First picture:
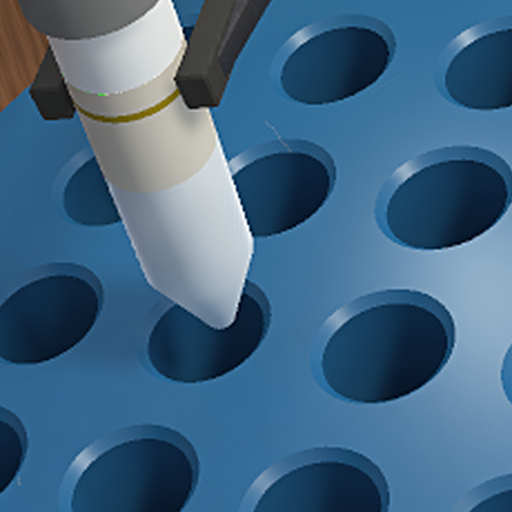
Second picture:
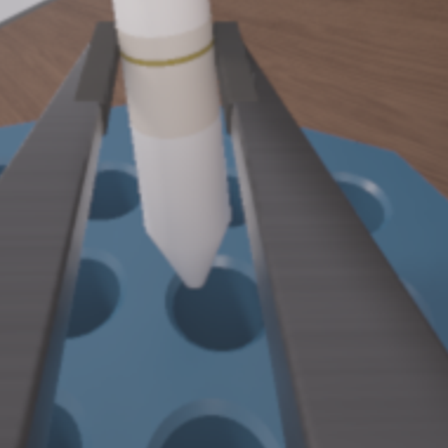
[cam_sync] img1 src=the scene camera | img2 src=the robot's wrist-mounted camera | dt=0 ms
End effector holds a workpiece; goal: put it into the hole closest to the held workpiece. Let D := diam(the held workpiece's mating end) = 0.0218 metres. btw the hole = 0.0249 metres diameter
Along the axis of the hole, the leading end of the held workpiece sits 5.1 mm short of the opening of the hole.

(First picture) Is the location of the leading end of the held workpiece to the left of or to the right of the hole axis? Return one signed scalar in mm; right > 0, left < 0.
4.3

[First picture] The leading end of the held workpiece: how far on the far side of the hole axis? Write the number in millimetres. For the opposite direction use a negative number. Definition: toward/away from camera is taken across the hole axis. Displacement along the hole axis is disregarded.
-5.0

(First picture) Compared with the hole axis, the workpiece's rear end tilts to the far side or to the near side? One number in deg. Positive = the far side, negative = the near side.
-4

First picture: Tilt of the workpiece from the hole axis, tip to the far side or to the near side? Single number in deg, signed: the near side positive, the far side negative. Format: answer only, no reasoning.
-4

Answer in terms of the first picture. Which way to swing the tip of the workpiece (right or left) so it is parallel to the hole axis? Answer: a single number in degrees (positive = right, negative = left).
3
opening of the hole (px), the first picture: (202, 328)
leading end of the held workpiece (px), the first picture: (221, 318)
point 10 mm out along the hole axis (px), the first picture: (186, 296)
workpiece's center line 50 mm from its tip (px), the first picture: (156, 144)
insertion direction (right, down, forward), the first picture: [0.34, 0.62, 0.71]
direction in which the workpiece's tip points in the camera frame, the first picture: [0.27, 0.59, 0.76]
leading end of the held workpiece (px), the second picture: (195, 279)
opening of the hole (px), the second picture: (219, 299)
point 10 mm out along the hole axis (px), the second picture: (219, 268)
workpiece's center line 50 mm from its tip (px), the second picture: (174, 109)
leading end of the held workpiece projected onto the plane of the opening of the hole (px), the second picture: (195, 294)
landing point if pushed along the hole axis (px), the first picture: (229, 334)
